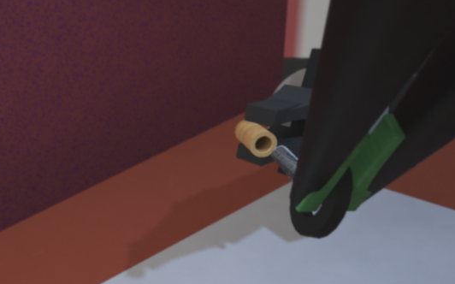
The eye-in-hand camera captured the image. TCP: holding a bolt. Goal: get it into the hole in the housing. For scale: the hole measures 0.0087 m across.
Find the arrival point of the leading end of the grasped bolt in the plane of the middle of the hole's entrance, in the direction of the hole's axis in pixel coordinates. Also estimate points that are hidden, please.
(266, 142)
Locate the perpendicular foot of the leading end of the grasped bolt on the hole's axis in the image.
(276, 155)
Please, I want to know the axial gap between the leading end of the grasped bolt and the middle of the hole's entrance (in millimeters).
19.8 mm
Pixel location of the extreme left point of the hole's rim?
(255, 144)
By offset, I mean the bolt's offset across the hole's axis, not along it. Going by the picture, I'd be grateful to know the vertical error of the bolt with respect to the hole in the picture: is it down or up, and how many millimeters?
Up, 1.0 mm
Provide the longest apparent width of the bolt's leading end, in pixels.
17 px
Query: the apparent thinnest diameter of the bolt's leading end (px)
14 px
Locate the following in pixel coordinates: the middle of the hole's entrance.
(263, 144)
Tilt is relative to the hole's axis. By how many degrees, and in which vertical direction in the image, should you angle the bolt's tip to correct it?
4° down
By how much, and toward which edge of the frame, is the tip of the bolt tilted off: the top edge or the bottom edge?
4° toward the top edge
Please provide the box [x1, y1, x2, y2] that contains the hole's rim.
[255, 136, 271, 152]
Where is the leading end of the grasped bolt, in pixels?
(279, 153)
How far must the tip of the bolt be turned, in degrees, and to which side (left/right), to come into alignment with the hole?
2 degrees, left
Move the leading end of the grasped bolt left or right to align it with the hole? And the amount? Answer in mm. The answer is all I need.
Left, 1.5 mm
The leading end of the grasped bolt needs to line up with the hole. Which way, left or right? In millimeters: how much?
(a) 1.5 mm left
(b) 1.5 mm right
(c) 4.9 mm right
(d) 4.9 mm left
a
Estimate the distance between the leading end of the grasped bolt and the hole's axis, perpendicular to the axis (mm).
1.8 mm
